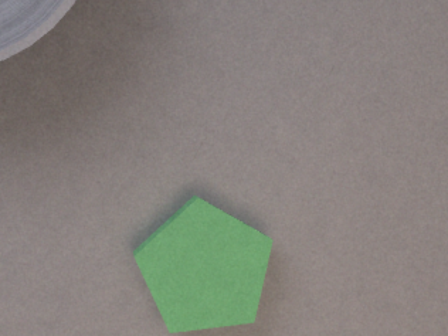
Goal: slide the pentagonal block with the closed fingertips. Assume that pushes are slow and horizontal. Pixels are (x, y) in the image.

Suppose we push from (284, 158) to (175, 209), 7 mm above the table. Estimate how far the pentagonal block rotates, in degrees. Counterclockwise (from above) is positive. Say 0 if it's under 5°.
30
